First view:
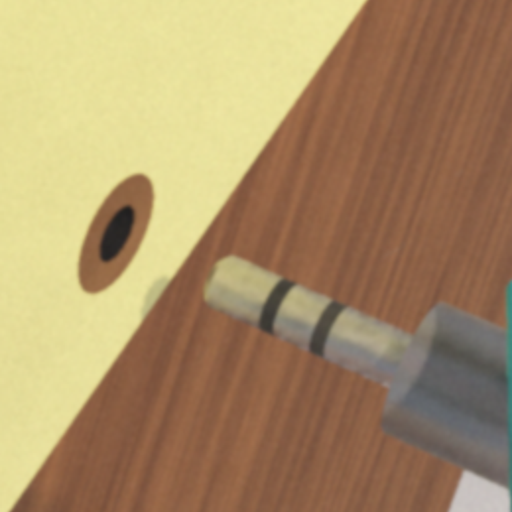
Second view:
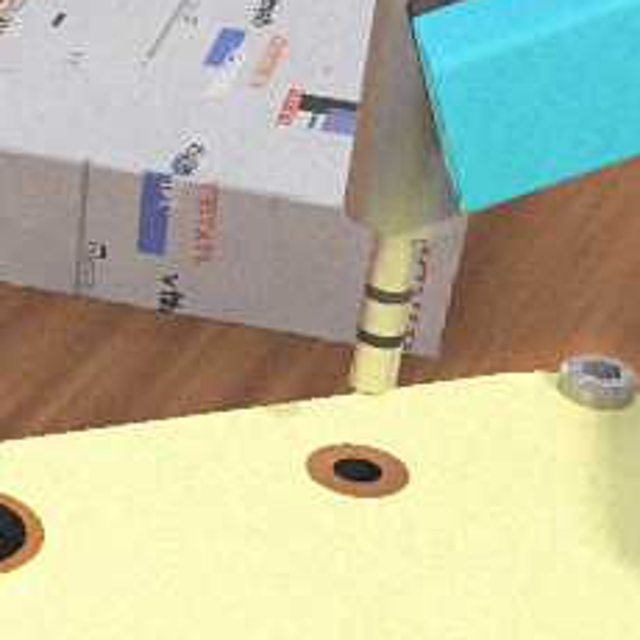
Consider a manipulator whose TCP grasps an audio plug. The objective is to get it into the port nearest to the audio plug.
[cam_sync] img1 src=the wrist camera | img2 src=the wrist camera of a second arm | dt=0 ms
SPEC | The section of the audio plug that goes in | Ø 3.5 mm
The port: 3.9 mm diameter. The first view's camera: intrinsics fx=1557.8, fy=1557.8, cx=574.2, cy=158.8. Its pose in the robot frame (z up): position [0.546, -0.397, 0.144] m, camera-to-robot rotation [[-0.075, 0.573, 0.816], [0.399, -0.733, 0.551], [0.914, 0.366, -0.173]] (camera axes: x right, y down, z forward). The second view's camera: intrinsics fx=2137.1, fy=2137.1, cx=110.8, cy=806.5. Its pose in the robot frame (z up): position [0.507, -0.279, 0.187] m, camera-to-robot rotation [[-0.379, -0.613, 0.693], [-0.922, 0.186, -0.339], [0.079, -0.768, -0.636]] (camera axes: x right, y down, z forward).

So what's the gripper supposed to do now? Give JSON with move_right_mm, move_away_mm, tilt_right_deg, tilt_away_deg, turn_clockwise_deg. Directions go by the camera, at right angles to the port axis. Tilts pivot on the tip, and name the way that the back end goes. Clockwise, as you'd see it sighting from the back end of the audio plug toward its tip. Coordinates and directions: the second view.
{"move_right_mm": 0.1, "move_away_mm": -0.2, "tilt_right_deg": 0, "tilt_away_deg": 0, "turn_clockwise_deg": 0}
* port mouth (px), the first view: [116, 233]
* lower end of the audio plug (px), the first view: [214, 278]
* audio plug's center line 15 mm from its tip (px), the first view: [429, 374]
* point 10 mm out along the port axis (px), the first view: [256, 294]
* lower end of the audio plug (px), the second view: [371, 388]
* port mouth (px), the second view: [357, 470]
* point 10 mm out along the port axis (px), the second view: [377, 354]
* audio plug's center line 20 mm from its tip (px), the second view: [417, 131]
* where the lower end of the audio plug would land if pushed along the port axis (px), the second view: [356, 469]
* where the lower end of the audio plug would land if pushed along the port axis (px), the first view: [116, 235]
